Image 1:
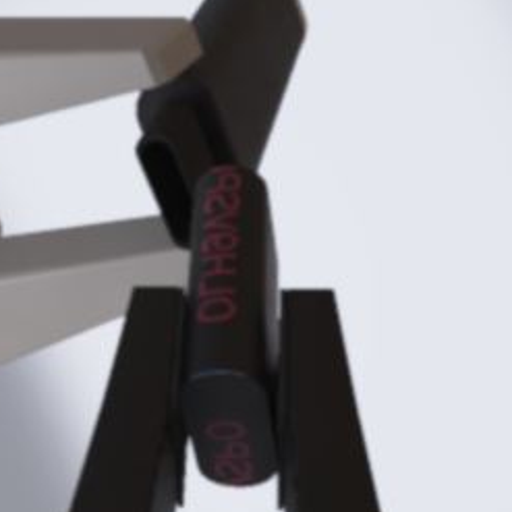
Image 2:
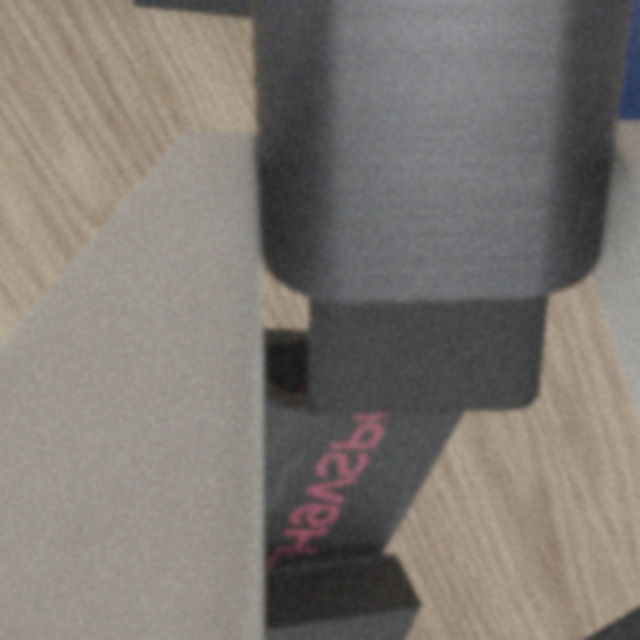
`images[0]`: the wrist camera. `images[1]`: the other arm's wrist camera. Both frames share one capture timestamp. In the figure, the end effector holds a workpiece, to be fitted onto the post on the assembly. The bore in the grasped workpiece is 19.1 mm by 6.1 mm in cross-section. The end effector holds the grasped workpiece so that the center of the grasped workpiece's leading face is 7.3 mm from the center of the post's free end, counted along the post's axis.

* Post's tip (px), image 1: [172, 193]
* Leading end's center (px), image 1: [237, 227]
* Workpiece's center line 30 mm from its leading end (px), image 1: [231, 403]
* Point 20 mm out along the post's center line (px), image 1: [141, 255]
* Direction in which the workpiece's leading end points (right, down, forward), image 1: [0.09, -0.74, 0.66]
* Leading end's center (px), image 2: [359, 368]
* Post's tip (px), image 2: [424, 387]
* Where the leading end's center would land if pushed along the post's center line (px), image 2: [359, 308]
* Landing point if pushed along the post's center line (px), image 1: [245, 205]
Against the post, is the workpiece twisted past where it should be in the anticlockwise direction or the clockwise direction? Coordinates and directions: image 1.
clockwise
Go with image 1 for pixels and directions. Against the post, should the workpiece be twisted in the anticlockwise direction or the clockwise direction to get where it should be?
anticlockwise
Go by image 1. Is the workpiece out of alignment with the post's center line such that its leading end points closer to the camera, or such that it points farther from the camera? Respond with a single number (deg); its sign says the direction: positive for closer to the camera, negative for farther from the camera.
15.4
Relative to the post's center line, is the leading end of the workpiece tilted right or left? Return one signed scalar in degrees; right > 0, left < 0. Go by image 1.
-13.1
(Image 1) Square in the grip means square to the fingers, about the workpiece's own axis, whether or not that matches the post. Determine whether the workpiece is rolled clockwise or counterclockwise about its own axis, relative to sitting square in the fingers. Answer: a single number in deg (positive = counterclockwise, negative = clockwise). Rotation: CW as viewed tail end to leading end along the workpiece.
6.5
